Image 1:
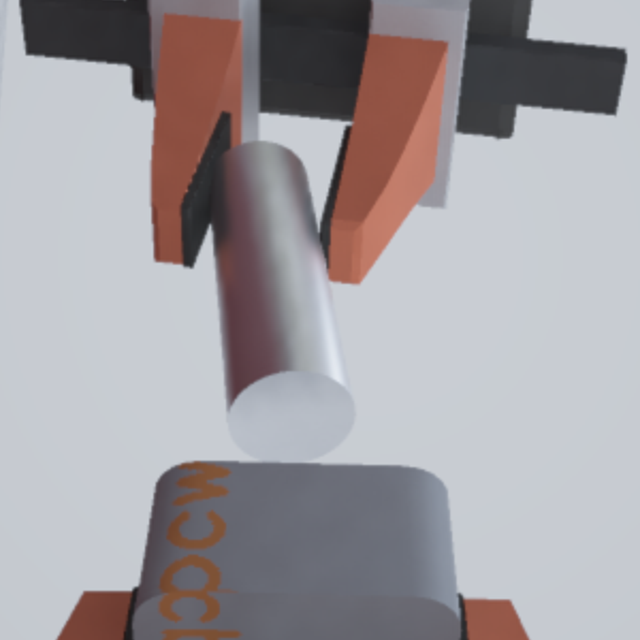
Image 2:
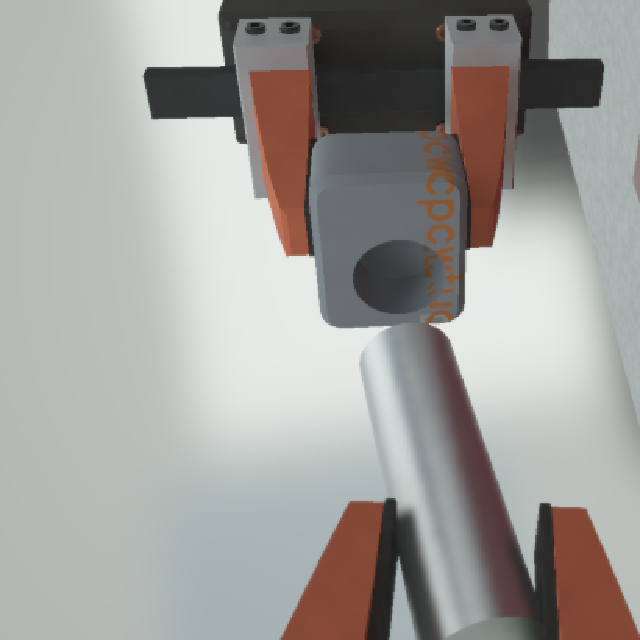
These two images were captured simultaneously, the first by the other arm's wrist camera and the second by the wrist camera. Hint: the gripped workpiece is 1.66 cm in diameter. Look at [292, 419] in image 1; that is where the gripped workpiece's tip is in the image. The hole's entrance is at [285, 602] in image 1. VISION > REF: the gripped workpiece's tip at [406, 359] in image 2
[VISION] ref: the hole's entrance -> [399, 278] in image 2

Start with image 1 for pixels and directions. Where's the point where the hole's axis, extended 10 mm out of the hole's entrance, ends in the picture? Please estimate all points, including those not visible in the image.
[288, 532]
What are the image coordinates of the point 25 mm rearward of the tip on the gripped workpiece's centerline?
[274, 298]
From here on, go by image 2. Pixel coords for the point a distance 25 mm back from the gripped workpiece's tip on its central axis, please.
[436, 468]
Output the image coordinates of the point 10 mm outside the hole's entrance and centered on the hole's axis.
[402, 309]
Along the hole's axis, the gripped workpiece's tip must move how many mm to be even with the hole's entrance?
26.6 mm
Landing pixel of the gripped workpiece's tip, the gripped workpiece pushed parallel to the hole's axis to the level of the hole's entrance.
[399, 267]
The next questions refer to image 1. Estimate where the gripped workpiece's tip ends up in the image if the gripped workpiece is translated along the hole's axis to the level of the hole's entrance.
[284, 587]
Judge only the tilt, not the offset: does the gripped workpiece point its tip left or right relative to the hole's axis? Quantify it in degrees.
8 degrees right
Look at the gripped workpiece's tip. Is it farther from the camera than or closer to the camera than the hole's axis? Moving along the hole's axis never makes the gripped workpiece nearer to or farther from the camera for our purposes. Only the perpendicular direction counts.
closer
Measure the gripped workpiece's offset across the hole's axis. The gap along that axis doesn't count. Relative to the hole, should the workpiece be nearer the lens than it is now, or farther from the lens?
Farther
